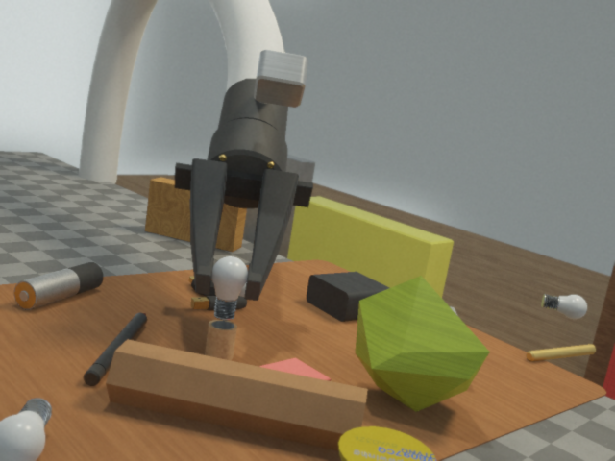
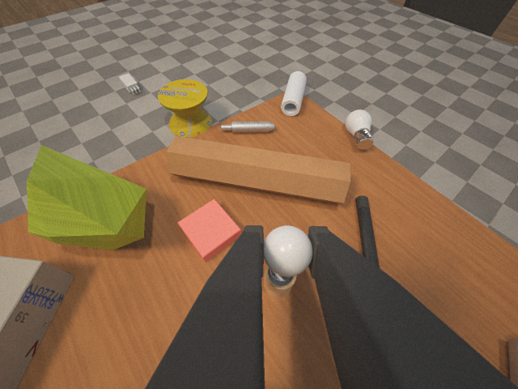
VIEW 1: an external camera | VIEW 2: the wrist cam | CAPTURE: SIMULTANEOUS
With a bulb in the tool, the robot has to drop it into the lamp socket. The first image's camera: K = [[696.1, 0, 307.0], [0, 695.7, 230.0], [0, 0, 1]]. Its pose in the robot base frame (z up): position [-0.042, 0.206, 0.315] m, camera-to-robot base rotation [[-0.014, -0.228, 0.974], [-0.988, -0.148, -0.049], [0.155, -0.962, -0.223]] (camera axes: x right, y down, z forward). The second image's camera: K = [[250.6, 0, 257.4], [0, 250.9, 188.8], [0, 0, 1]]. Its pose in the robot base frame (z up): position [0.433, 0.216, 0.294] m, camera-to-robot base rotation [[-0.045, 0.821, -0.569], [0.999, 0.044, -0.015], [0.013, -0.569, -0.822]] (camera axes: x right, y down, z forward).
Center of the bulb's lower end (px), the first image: [224, 316]
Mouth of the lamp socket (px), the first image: [223, 325]
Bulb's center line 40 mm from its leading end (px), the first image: [232, 258]
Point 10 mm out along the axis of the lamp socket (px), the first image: [225, 310]
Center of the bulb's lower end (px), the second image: [281, 269]
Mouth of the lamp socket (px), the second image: [280, 272]
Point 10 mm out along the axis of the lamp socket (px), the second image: [282, 267]
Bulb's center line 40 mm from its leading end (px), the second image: [290, 241]
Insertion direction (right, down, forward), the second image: [-0.01, 0.57, 0.82]
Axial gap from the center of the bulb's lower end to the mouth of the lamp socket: 6 mm
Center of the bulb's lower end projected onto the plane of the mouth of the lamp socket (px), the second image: [280, 272]
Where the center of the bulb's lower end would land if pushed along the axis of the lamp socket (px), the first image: [223, 325]
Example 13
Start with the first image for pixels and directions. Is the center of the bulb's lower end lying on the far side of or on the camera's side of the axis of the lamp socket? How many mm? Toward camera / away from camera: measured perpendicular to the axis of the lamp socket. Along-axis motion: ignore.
0 mm
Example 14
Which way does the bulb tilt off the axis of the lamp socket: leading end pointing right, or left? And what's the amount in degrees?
0 degrees
